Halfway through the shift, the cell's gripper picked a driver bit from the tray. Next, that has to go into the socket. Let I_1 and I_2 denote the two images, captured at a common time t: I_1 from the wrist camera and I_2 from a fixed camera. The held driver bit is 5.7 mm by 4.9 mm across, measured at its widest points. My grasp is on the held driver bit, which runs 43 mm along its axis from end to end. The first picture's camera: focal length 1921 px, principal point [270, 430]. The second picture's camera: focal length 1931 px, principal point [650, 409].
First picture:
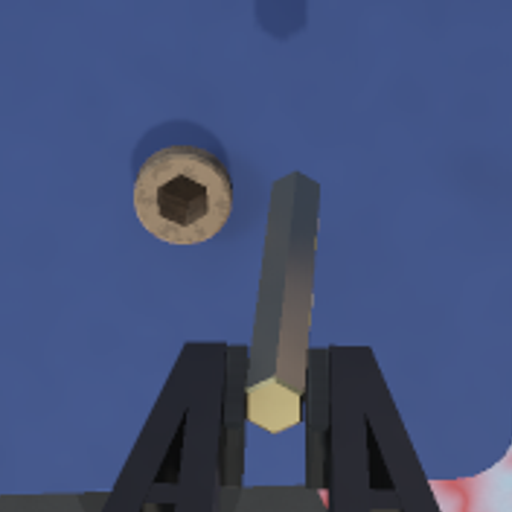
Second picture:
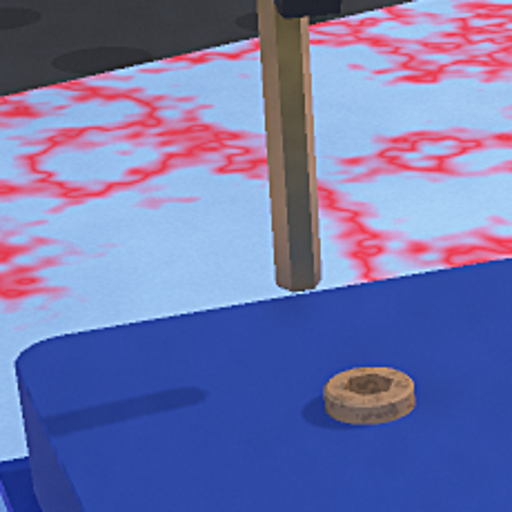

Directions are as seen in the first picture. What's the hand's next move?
Swing the driver bit's tail end 2° right, pivoting on its tip. Twist it 4° counterclockwise, as seen from its tail end. Move the driver bit 12 mm left and 6 mm away from the camera. Then slide it straight in.
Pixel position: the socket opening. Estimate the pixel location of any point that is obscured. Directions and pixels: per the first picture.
[182, 201]
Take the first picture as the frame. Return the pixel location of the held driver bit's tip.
[296, 194]
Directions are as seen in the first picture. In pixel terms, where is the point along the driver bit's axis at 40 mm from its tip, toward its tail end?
[276, 388]
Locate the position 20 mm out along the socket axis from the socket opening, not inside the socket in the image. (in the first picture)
[171, 282]
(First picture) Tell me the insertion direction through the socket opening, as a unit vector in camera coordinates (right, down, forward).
[0.02, -0.51, 0.86]
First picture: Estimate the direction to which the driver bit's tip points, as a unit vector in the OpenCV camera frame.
[0.05, -0.52, 0.86]
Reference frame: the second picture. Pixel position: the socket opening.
[368, 384]
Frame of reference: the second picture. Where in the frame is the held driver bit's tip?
[299, 284]
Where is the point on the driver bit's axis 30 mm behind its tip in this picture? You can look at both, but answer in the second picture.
[284, 43]
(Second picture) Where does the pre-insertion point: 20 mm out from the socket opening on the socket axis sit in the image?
[358, 226]
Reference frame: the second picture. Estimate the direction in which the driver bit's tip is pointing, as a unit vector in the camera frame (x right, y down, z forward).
[-0.03, 0.88, 0.47]
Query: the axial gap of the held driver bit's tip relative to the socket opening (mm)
9 mm
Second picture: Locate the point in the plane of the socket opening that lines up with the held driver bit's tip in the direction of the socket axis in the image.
[304, 350]
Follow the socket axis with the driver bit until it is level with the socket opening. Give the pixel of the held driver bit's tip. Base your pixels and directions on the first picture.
[296, 161]
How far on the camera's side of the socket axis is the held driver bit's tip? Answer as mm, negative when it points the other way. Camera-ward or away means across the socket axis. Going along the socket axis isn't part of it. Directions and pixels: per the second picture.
-11
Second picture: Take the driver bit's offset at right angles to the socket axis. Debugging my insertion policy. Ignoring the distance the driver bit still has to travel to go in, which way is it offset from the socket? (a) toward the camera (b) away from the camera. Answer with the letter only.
b
